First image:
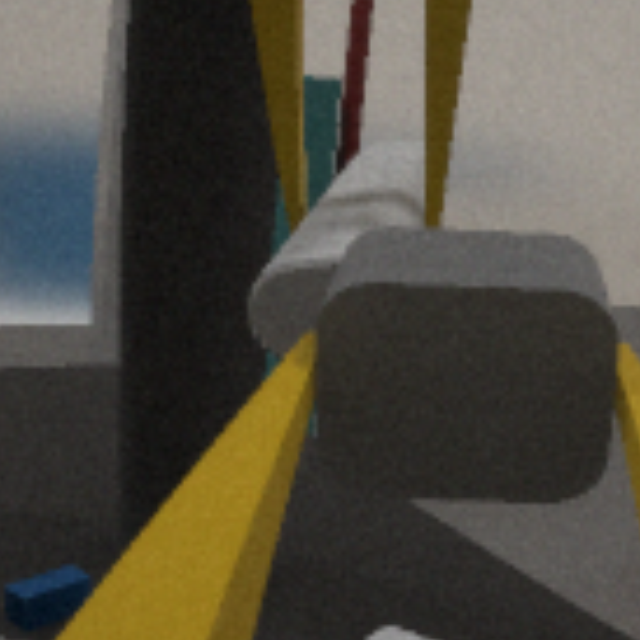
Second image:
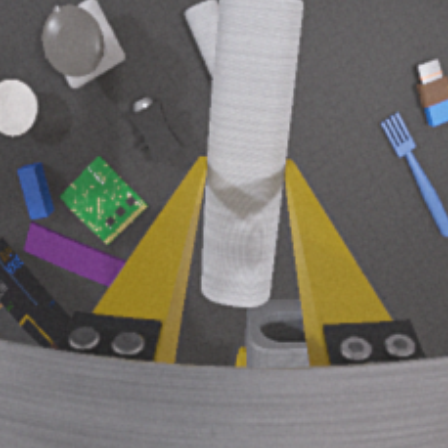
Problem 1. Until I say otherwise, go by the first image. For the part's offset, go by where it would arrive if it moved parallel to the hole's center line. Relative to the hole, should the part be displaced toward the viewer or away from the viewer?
Toward the viewer
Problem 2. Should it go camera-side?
Yes.
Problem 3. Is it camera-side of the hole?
No.
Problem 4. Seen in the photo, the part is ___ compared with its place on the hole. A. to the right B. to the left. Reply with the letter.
B
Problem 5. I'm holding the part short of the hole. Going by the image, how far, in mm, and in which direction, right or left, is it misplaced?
22.9 mm, left
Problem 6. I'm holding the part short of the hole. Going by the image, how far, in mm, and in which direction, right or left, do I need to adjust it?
22.9 mm, right
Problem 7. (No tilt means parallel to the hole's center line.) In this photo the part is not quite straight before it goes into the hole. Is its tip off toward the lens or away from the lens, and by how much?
Toward the lens, 2°
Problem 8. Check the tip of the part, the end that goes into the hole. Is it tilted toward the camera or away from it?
Toward the camera
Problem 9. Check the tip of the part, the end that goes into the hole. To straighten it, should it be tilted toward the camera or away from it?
Away from it
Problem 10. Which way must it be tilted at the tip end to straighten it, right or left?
right
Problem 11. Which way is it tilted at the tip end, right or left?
left
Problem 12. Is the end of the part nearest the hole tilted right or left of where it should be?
left
